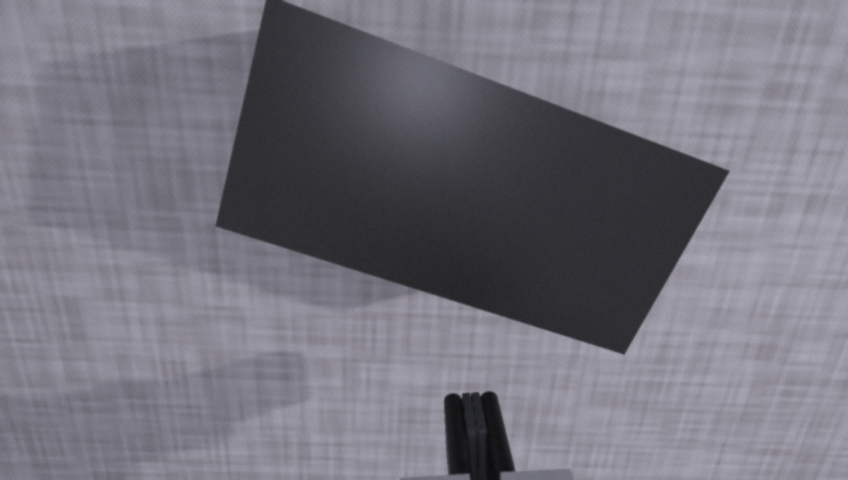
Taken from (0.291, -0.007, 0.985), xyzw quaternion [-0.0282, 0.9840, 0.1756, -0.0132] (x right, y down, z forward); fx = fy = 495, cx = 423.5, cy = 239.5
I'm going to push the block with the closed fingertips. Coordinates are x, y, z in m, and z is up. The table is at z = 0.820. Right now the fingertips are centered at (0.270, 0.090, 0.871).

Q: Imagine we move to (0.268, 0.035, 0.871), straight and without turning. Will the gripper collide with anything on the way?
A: Yes
